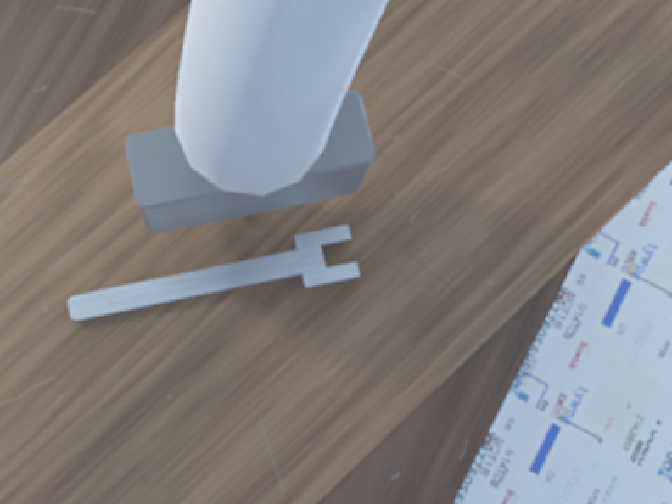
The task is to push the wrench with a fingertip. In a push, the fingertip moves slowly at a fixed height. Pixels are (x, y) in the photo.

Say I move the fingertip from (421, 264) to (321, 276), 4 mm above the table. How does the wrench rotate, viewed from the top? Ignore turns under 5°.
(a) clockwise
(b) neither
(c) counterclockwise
b
